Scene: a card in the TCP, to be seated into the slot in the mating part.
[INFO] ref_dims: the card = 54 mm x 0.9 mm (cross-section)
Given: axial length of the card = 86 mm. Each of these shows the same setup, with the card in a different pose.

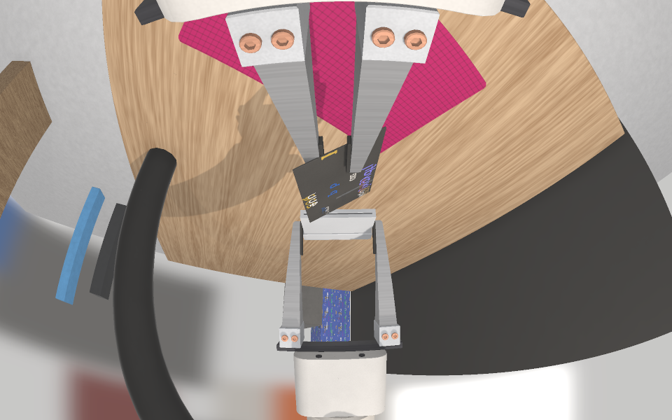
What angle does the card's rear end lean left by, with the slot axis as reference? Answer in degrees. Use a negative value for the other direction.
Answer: +1

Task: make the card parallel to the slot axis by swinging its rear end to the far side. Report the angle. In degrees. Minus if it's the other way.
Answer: +5

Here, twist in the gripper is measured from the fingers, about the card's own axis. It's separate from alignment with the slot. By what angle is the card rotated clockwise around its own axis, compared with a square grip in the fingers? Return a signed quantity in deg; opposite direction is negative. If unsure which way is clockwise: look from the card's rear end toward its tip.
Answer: -28
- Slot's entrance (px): (338, 213)
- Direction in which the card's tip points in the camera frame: [0.01, 0.34, 0.94]
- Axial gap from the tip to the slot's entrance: 3.9 mm

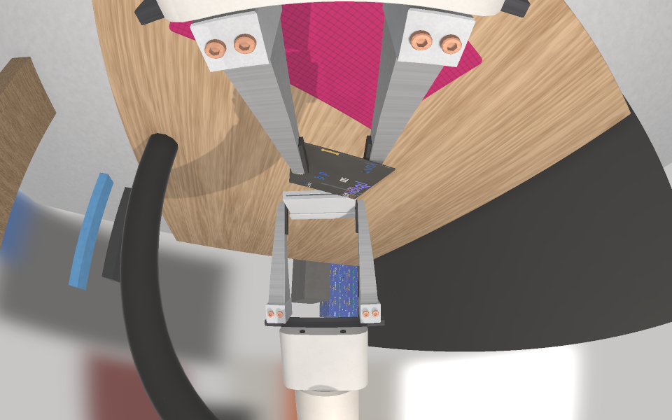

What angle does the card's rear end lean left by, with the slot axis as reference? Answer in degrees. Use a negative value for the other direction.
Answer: -9

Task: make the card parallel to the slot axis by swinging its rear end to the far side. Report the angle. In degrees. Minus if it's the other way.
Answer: +14

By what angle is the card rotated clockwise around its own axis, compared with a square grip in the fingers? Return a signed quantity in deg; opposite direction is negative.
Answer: +14
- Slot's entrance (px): (318, 194)
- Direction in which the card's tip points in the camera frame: [-0.18, 0.14, 0.97]
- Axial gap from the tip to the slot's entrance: 6.8 mm

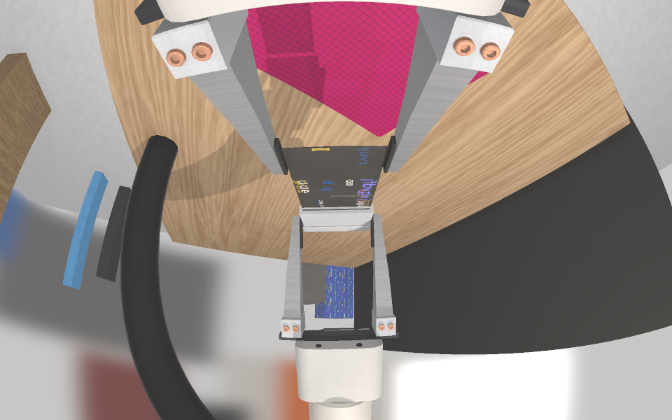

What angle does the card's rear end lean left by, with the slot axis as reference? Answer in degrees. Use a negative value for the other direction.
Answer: 0

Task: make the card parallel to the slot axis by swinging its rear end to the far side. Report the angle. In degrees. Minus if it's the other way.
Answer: 0

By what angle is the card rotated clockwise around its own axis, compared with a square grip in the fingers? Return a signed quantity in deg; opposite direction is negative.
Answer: 0
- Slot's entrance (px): (336, 209)
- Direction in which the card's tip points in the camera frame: [0.01, 0.34, 0.94]
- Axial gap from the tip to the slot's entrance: 6.1 mm

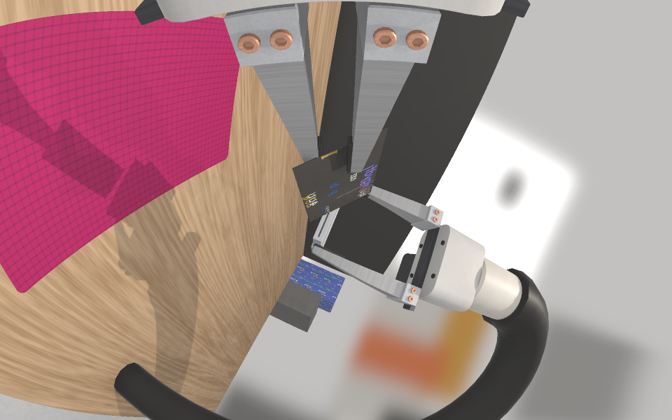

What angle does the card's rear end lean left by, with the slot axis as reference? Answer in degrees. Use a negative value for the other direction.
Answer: +5

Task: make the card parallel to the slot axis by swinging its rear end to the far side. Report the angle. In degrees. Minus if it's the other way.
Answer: -2

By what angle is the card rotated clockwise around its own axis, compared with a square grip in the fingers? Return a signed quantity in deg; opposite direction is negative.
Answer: -26
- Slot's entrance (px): (331, 206)
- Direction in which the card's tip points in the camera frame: [0.01, 0.34, 0.94]

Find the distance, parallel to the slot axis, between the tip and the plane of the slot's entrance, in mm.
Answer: Can't tell exactly from this far: roughly 0 to 18 mm. A closer look would help.

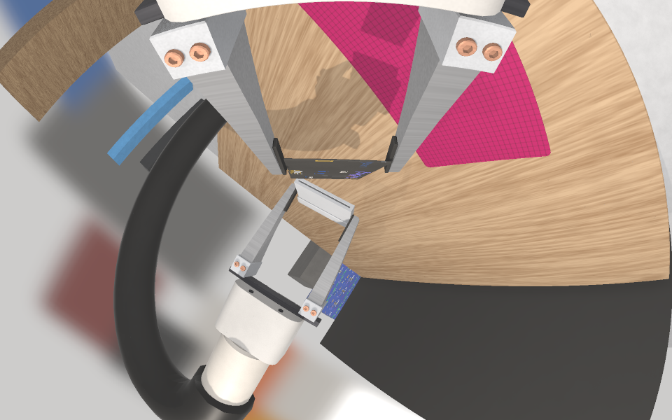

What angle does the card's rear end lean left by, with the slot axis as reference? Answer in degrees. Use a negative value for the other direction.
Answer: -5

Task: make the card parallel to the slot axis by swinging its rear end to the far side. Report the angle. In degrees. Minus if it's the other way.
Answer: +21

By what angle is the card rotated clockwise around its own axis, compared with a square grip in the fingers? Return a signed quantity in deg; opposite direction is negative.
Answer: +1
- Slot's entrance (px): (323, 193)
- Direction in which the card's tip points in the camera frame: [-0.12, -0.01, 0.99]
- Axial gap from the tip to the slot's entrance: 31.8 mm
